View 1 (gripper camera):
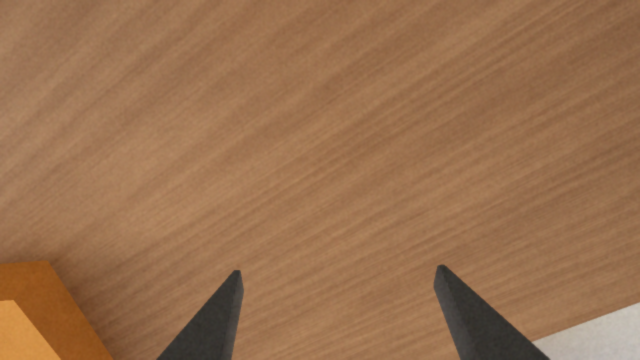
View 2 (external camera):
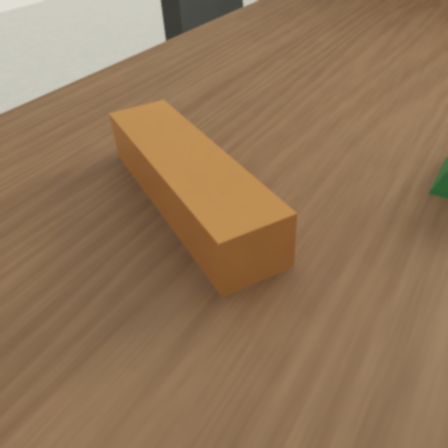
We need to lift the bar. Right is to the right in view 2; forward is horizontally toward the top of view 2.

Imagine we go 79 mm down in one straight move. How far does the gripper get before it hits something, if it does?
About 73 mm
